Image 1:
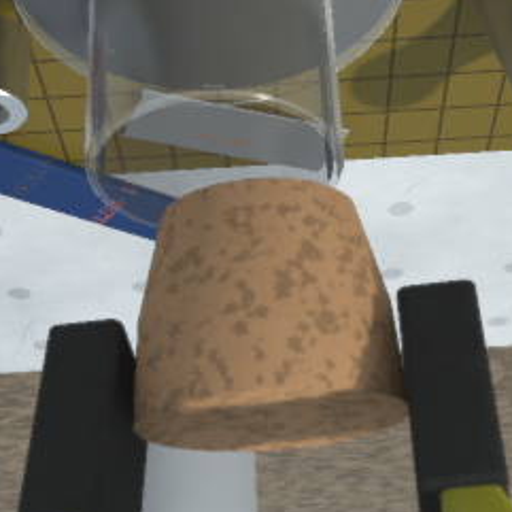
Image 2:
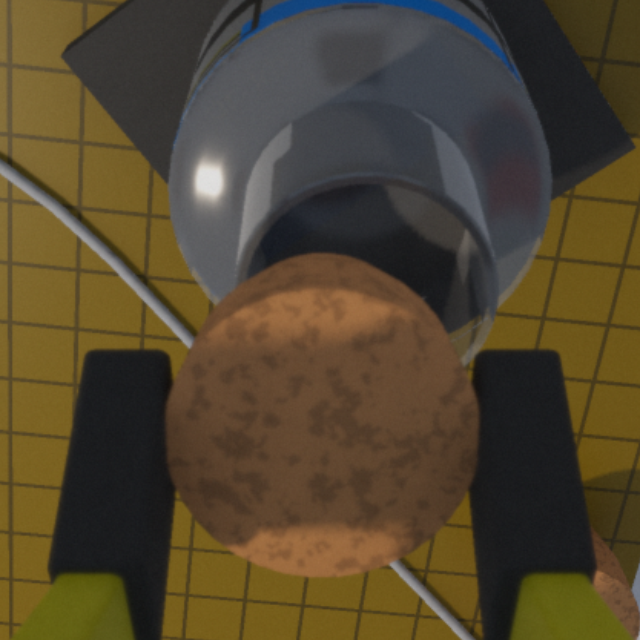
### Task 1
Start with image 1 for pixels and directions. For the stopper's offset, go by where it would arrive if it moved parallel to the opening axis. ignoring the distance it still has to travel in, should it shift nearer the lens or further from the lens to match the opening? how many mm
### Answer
further from the lens, 3 mm
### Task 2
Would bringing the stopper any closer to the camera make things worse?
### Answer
Yes
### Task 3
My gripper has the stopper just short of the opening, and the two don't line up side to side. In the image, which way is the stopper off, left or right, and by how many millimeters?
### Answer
Right, 5 mm
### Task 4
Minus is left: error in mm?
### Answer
5 mm
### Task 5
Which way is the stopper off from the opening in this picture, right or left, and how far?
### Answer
Right, 5 mm
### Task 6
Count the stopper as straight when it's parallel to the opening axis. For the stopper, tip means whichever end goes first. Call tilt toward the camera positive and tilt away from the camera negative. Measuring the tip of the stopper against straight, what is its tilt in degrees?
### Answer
+8°
